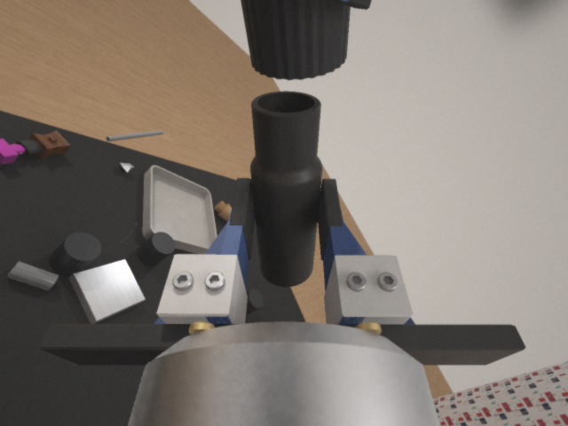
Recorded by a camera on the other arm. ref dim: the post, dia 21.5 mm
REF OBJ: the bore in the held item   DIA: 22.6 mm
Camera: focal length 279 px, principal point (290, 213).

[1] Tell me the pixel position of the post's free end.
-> (286, 101)
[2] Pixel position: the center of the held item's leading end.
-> (298, 58)
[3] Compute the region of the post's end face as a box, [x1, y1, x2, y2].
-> [252, 91, 319, 114]
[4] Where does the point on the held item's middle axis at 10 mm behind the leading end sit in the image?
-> (296, 19)
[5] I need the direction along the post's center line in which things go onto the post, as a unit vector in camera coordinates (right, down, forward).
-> [-0.01, 0.76, 0.65]
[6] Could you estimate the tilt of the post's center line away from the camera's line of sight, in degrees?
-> 71°
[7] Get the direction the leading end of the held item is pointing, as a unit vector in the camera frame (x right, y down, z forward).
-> [0.07, 0.64, 0.76]
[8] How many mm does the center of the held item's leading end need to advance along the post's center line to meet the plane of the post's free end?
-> 11 mm
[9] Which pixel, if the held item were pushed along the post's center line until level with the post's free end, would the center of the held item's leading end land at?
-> (297, 94)
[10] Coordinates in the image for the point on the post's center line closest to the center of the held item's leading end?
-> (286, 63)
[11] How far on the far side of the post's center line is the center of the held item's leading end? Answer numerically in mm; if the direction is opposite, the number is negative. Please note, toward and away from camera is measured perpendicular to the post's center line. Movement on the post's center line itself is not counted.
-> 7
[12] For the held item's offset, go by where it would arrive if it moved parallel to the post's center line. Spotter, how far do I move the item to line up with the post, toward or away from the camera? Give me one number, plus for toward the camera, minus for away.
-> +7 mm
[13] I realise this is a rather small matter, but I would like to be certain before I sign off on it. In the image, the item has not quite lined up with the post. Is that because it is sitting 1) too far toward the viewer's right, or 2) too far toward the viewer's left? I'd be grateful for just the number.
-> 1
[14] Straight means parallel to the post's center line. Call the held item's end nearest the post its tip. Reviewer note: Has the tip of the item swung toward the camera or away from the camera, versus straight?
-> The tip has swung 9° away from the camera.
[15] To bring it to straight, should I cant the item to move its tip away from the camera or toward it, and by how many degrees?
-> Tip toward the camera, 9°
